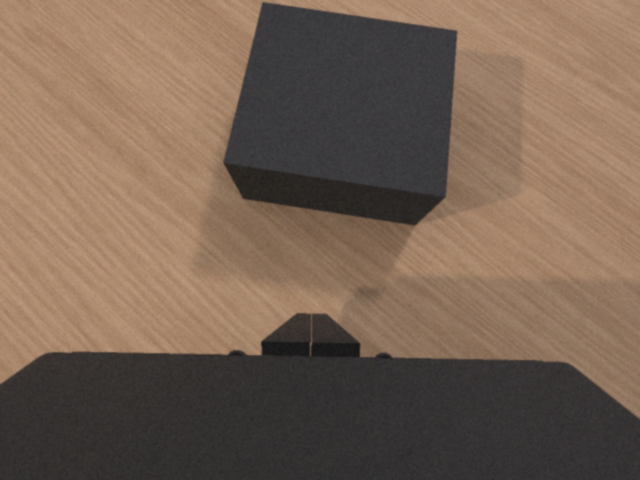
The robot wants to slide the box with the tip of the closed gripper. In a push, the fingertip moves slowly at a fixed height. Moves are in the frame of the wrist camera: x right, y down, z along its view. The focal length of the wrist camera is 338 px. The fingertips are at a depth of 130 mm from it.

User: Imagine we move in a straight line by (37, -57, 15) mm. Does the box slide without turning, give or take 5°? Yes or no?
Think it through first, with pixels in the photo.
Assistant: The push goes from (311, 317) to (399, 176).
In the photo, it goes mostly up.
The center of mass is at (343, 120). Projected to the push's height, it's at (342, 125).
The push's line passes right of the center of mass.
Pushing up, right of the center of mass, turns it counterclockwise.
Answer: No
